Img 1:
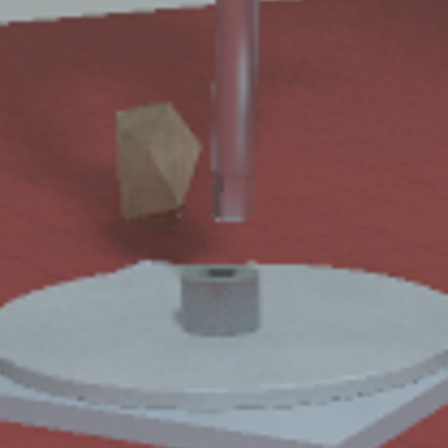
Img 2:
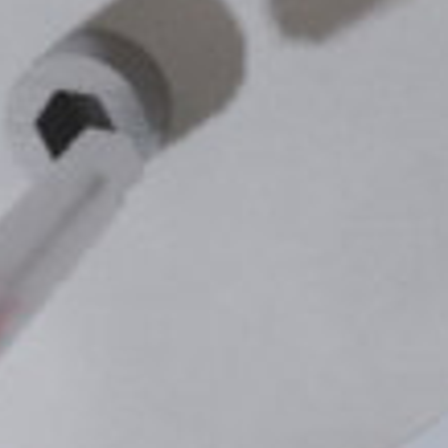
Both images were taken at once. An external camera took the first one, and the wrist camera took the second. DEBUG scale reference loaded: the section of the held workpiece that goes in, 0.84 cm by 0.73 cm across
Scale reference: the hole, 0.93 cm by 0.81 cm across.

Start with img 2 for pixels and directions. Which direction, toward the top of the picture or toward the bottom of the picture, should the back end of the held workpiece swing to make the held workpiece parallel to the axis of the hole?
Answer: up

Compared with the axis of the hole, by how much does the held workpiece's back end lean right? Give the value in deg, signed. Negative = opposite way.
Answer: -4

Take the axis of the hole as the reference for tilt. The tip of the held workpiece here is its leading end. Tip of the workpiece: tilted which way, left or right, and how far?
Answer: 4° to the right
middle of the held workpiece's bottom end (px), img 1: (232, 217)
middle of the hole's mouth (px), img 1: (219, 272)
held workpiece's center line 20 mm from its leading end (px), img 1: (234, 121)
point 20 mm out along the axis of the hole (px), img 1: (217, 174)
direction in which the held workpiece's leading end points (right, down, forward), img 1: [-0.02, 0.95, 0.31]
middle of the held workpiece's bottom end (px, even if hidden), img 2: (108, 163)
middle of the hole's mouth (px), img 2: (75, 129)
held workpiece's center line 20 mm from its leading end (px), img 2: (43, 237)
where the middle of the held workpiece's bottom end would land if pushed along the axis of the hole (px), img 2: (131, 135)
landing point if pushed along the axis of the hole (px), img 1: (233, 266)
